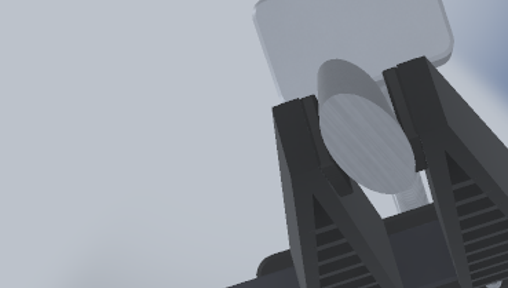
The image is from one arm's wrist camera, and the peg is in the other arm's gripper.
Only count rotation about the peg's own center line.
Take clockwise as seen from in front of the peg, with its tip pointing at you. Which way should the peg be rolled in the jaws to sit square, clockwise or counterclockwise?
clockwise
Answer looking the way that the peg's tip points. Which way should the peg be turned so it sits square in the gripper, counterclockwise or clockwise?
counterclockwise
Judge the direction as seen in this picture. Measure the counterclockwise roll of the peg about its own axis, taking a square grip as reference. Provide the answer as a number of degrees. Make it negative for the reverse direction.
22
